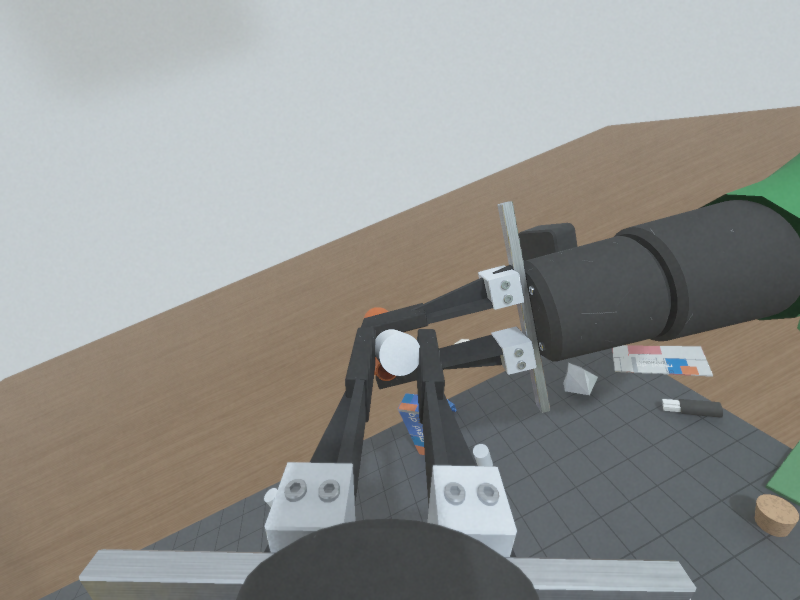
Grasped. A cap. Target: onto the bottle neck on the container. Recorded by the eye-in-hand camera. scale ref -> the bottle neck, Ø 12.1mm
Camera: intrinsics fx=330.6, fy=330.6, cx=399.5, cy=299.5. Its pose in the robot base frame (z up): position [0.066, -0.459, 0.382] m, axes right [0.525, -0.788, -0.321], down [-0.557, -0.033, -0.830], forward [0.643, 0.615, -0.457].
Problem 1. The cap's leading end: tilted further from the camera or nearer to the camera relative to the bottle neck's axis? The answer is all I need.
Further
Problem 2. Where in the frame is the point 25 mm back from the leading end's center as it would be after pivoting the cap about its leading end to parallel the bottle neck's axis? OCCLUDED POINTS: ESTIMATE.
(396, 368)
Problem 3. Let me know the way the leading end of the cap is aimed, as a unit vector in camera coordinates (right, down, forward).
[-0.18, 0.03, 0.98]
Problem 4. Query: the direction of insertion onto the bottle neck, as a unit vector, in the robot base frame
[0.68, 0.70, -0.22]
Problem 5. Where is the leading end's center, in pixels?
(391, 347)
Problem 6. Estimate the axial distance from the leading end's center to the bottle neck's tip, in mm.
3.7 mm
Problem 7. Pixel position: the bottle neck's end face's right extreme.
(398, 368)
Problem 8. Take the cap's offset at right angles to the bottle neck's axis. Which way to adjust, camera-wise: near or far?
Far.
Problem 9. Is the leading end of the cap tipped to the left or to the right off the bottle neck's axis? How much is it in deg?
Left, 6°
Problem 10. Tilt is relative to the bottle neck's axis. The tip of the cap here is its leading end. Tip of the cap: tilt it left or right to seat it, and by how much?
Right by 6°
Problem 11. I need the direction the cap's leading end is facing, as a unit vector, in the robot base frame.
[0.52, 0.74, -0.42]
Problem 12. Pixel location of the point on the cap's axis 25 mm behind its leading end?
(400, 353)
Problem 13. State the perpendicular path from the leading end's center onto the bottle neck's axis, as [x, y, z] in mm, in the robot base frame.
[-6.8, 2.8, -12.4]
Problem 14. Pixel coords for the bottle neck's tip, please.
(387, 370)
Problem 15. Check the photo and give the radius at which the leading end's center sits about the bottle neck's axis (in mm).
14.4 mm
